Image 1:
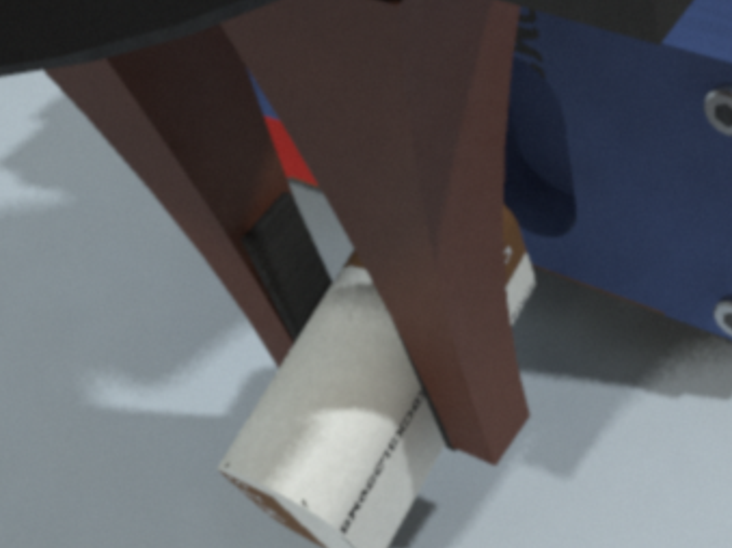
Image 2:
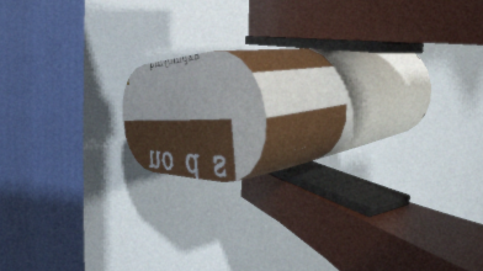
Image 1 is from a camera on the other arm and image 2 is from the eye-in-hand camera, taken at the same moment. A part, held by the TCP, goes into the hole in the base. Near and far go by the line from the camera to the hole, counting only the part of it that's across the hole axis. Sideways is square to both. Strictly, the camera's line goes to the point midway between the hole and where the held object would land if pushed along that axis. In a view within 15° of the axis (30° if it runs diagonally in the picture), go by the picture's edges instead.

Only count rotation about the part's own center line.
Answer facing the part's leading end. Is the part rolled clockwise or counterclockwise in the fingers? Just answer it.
counterclockwise
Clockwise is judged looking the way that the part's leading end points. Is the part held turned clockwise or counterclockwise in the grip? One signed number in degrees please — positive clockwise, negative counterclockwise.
+10
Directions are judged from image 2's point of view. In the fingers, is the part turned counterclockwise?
yes
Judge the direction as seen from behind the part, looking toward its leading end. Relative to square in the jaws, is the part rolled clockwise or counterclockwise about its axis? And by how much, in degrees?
10 degrees clockwise
